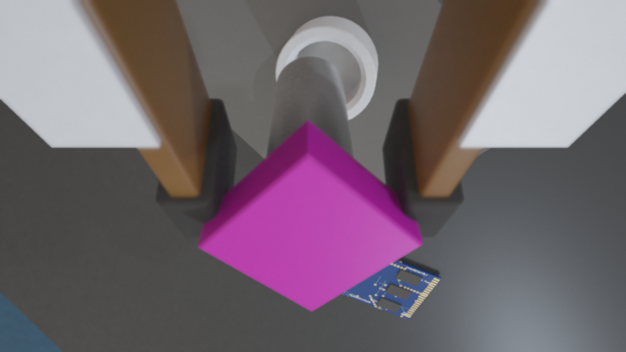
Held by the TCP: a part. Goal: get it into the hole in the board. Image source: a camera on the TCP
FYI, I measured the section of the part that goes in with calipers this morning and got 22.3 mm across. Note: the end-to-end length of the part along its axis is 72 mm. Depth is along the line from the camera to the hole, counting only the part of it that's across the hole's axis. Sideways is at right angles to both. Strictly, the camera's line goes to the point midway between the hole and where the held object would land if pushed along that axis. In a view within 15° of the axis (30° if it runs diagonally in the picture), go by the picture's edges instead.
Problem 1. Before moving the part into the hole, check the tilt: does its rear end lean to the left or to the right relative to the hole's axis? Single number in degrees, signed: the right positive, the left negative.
+11.8
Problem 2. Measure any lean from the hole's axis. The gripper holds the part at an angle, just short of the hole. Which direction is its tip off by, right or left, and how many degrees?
Left, 11.8 degrees
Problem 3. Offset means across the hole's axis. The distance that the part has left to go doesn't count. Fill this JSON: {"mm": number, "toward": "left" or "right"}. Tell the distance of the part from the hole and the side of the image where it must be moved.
{"mm": 3.5, "toward": "right"}
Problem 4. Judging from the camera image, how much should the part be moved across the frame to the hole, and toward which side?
3.5 mm toward the right
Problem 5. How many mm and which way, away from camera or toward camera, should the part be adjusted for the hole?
2.2 mm away from the camera.
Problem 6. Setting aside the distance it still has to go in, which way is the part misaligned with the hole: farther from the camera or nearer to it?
Nearer
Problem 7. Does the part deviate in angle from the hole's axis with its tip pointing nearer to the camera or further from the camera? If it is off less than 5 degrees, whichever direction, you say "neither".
neither
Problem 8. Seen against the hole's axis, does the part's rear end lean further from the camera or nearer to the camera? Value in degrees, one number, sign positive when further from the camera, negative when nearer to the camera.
+0.4
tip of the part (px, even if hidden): [309, 86]
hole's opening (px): [324, 78]
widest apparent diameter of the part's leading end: 55 px
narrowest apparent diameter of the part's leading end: 50 px
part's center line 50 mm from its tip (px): [309, 179]
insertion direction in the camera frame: [0.18, -0.54, 0.82]
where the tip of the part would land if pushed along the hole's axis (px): [318, 69]
